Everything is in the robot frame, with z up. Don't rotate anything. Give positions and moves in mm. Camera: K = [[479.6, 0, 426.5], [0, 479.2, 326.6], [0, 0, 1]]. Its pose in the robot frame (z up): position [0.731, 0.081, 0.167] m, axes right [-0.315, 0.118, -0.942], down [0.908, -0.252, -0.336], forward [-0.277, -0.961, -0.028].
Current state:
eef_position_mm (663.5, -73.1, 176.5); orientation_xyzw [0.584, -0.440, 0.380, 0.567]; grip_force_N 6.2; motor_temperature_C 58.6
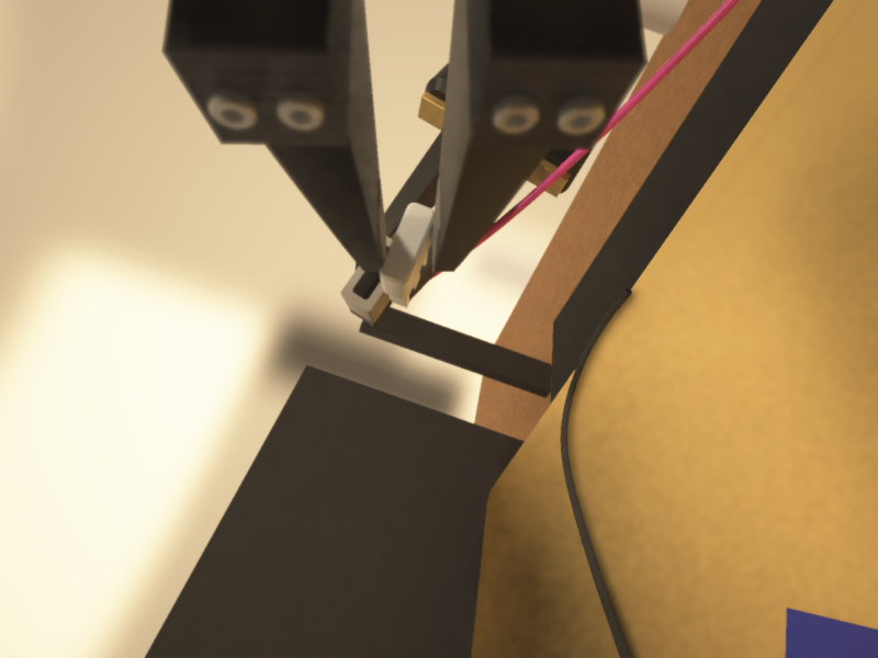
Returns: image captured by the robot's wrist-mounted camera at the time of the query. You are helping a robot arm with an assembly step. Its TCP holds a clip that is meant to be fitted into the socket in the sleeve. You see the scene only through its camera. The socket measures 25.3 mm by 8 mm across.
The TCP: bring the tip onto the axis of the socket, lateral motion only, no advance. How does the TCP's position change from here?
(-1.2, -1.1, 15.7)

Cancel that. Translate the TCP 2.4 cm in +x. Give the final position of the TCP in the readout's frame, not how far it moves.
(687.5, -73.1, 176.5)
